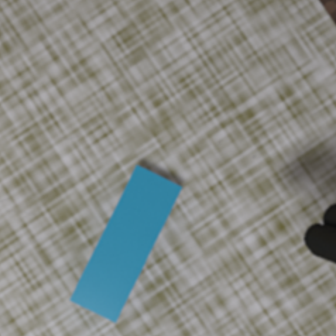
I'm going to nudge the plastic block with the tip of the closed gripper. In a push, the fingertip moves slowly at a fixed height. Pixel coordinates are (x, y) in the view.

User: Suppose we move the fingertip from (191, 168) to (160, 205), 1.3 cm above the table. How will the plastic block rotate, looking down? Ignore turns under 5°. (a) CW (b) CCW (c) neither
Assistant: c
